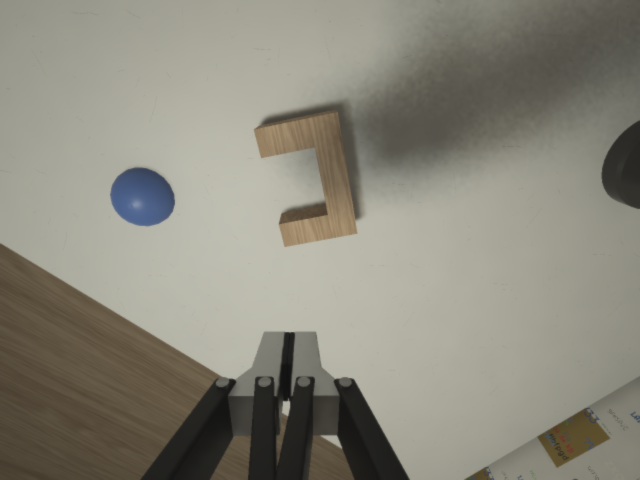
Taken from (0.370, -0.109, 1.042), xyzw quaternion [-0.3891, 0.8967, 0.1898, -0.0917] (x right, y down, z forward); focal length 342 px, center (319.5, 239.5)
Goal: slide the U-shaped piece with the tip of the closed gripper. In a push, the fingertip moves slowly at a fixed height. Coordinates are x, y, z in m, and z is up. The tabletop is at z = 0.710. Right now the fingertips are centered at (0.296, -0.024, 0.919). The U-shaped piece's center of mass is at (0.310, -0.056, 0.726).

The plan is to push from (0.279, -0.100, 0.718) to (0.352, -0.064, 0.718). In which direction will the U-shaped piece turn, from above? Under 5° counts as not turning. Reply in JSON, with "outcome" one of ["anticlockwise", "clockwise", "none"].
{"outcome": "anticlockwise"}
